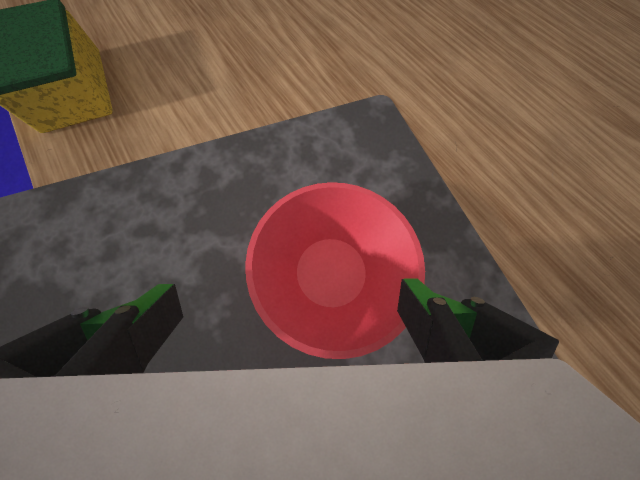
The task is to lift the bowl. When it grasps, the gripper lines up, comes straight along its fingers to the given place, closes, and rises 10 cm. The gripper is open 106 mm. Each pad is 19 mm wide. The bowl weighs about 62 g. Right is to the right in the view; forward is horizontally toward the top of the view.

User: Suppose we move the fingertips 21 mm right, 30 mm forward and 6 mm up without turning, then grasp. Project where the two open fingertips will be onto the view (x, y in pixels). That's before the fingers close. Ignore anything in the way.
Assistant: (228, 237) and (437, 234)

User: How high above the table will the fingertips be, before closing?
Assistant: 51 mm

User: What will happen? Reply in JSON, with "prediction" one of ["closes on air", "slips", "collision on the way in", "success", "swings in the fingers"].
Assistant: {"prediction": "closes on air"}
